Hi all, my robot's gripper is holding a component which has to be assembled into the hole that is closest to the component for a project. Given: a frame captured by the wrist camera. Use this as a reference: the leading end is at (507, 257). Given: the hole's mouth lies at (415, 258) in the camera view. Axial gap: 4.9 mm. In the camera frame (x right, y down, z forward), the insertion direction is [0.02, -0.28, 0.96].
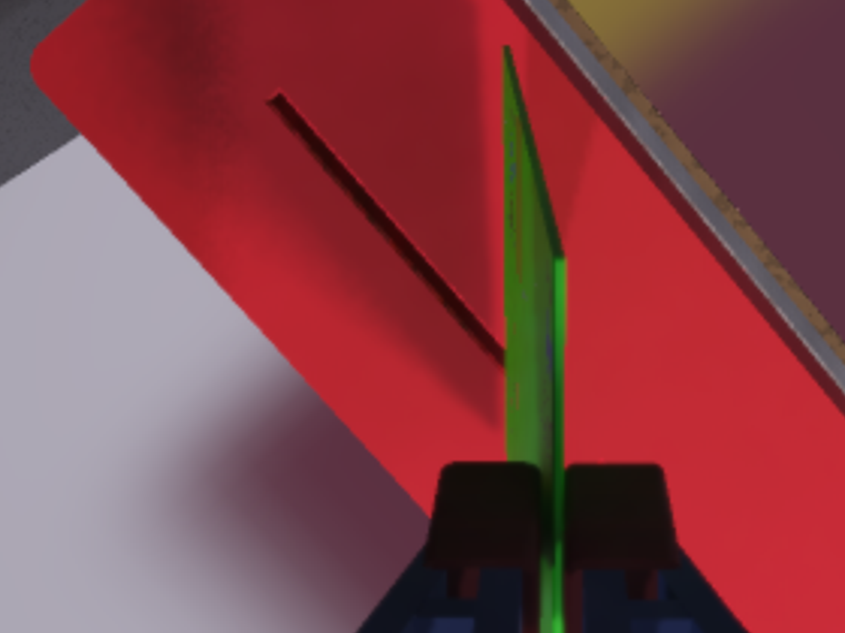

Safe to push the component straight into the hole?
No. Tilt the component's rear end 4° left and 5° up in the image, pivoting on its leading end. Roll it 39° counterclockwise, as seen from its rear end. Shift the component 12.3 mm left and 1.4 mm down in the image. Then slide it straight in.
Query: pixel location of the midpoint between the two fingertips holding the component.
(551, 514)
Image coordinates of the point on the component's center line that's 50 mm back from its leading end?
(530, 410)
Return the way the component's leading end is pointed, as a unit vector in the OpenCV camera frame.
[-0.05, -0.36, 0.93]
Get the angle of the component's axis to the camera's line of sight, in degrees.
18°
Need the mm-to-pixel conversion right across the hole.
7.6
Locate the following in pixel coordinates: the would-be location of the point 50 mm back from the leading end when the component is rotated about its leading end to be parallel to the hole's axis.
(493, 373)
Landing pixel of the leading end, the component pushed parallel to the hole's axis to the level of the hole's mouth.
(508, 248)
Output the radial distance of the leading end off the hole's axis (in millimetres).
12.3 mm
